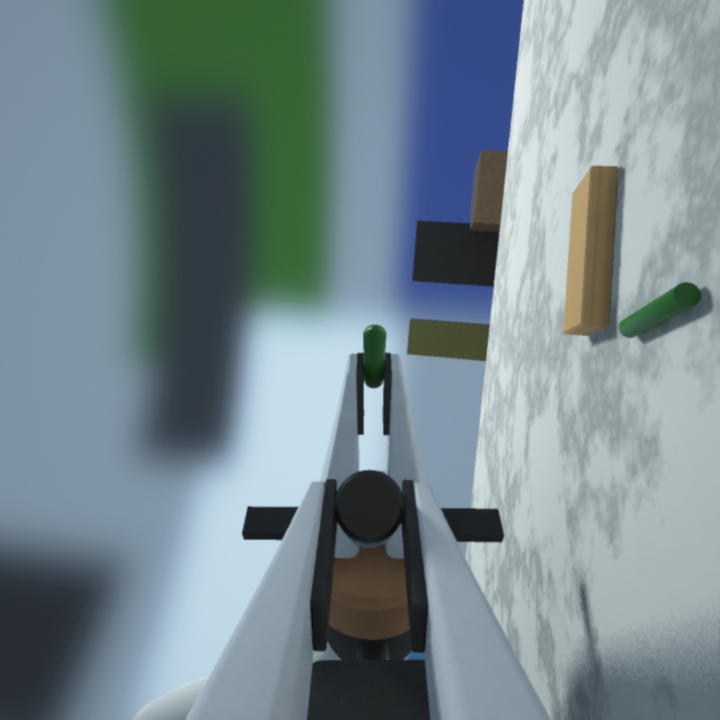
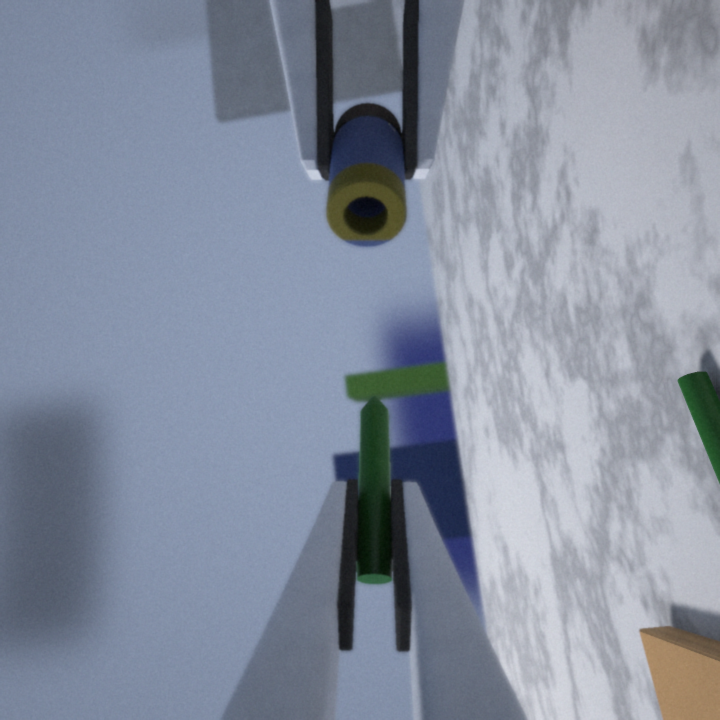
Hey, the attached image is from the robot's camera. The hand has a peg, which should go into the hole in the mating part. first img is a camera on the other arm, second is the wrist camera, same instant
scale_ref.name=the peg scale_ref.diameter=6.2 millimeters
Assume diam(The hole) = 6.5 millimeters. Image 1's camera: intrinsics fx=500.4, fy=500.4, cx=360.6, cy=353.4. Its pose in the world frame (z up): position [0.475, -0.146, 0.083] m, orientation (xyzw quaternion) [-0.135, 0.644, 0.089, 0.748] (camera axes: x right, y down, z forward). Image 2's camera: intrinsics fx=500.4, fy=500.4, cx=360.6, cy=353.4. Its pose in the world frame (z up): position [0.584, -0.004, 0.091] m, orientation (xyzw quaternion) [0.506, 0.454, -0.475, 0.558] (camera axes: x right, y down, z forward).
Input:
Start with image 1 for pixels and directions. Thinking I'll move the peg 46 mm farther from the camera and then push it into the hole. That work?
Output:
Not yet. That move goes the wrong way. Shift the peg 46 mm closer to the camera. Then push it straight in.
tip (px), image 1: [374, 328]
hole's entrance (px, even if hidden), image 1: [369, 517]
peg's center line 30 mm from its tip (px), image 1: [373, 371]
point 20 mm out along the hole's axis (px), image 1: [369, 525]
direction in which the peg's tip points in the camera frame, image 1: [-0.01, -0.39, -0.92]
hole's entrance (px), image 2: [366, 216]
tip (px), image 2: [374, 397]
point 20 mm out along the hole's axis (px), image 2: [364, 313]
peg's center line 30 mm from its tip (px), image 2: [374, 536]
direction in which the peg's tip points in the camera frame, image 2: [0.02, -0.77, 0.63]
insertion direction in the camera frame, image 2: [0.02, -0.77, 0.63]
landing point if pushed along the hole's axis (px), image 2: [374, 393]
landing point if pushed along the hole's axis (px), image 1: [374, 326]
